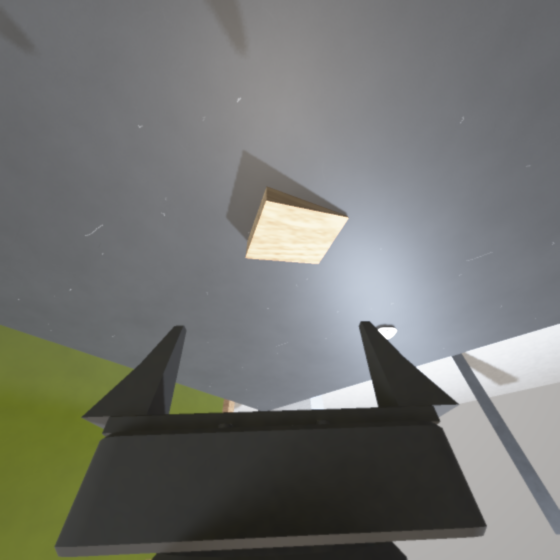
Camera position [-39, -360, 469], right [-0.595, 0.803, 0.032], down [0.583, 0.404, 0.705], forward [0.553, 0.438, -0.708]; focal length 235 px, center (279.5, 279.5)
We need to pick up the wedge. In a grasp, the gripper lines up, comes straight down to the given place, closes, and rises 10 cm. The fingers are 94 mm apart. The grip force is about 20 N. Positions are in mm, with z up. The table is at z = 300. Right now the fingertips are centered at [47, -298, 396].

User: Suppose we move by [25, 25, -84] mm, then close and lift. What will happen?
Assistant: The fingers miss it, and close on air.

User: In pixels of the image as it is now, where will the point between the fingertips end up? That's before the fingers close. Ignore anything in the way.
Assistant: [278, 268]

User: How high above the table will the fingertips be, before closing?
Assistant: 13 mm
